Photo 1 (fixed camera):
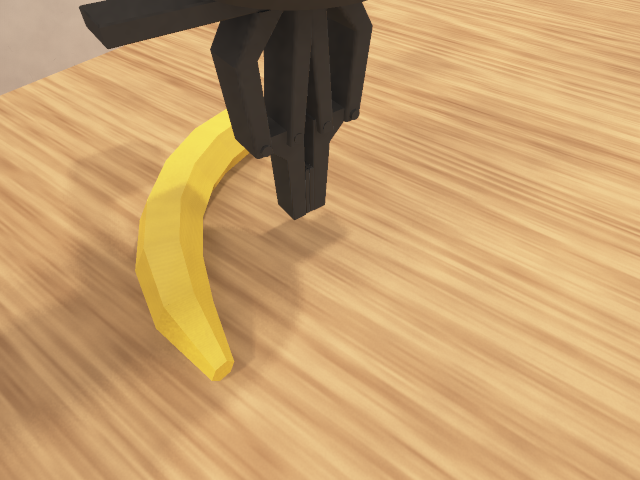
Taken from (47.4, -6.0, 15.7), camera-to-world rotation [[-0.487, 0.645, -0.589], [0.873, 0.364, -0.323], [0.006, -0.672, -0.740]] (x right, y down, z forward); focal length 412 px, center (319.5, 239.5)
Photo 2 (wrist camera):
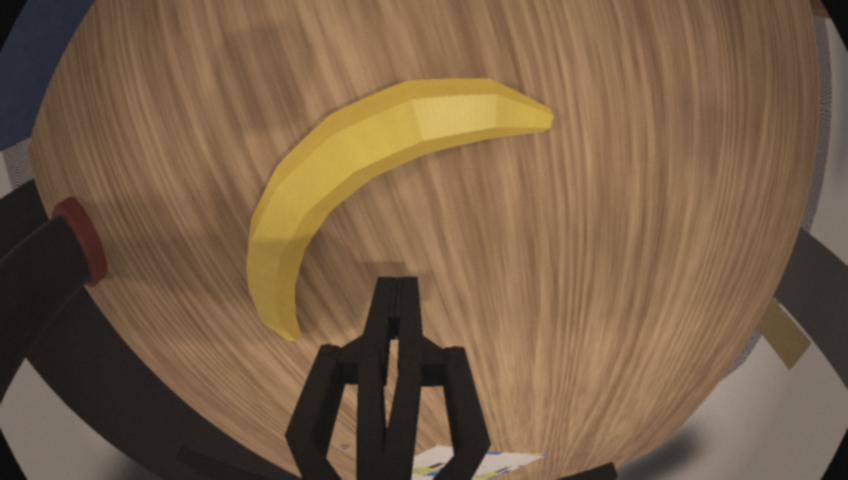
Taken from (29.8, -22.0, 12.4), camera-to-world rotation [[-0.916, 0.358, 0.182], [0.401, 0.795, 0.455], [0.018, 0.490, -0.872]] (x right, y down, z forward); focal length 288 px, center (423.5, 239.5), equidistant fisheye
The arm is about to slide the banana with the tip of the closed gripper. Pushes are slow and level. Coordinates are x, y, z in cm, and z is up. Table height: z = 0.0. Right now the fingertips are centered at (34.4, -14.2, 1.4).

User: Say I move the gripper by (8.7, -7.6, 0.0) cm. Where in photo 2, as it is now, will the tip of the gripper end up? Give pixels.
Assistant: (195, 229)

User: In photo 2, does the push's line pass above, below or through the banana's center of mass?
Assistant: Below it

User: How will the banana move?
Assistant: It slides, and turns clockwise by about 40° (seen from above).
